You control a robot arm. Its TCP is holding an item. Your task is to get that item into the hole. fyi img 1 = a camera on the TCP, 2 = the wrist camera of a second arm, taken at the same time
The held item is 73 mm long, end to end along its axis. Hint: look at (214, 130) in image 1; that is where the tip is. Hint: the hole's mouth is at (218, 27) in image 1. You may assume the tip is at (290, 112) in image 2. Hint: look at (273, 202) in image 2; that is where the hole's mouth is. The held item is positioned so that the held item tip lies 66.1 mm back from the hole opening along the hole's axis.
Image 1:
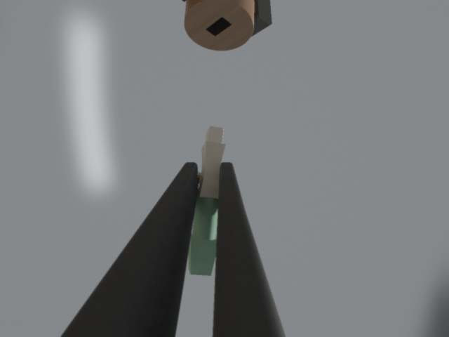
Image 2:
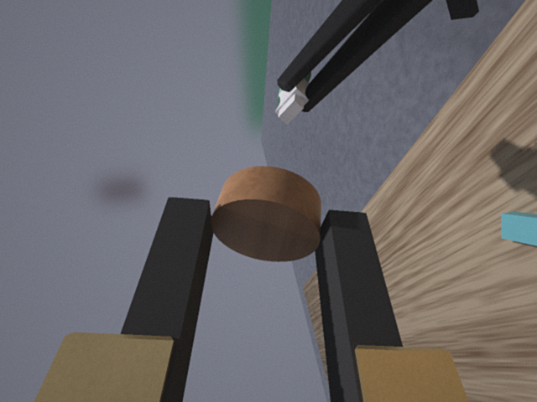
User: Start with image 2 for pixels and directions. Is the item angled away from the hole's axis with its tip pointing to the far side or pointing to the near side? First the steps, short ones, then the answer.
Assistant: Tip at (290, 112)
30 mm back along its center line: (293, 92)
If it were straight, that would be at (295, 88)
The difference has a component of 5.1 px to the far side
At about 1.5 px/mm, that's 5.1 / 1.5 = 3.4 mm
Its back end leans asin(3.4 / 30) = 7° that way, so its tip points to the near side
Answer: Near side

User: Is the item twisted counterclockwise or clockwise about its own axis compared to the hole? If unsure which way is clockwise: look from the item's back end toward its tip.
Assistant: Counterclockwise

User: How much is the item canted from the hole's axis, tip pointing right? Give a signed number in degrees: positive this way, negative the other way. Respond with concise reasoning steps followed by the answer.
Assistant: Tip at (290, 112)
30 mm back along its center line: (293, 92)
If it were straight, that would be at (295, 88)
The difference has a component of 1.7 px left
At about 1.53 px/mm, that's 1.7 / 1.53 = 1.1 mm
Its back end leans asin(1.1 / 30) = 2° that way, so its tip points right
Answer: 2

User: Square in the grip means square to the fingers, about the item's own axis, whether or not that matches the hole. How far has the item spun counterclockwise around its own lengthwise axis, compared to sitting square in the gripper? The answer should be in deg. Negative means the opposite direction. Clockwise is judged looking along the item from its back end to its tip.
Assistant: -11
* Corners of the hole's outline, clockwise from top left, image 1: (205, 29), (222, 16), (232, 24), (215, 36)
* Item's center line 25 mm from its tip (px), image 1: (209, 176)
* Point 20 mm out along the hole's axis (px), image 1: (216, 56)
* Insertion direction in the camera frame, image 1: [0.05, -0.97, 0.24]
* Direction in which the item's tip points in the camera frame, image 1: [0.10, -0.99, 0.14]
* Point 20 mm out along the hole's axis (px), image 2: (279, 169)
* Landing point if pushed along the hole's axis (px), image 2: (273, 199)
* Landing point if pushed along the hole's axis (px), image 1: (221, 25)

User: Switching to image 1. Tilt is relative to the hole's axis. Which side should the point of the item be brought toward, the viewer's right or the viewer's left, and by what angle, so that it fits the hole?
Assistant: The viewer's left, 3°

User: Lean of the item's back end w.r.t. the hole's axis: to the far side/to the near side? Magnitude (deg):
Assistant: 6° to the far side

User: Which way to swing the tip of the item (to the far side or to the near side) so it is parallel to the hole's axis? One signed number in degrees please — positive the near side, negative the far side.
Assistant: -6

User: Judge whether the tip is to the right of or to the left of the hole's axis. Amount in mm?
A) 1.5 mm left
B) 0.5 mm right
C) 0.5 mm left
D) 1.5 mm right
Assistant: D

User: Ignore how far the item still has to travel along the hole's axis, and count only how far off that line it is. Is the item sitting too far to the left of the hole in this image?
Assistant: No
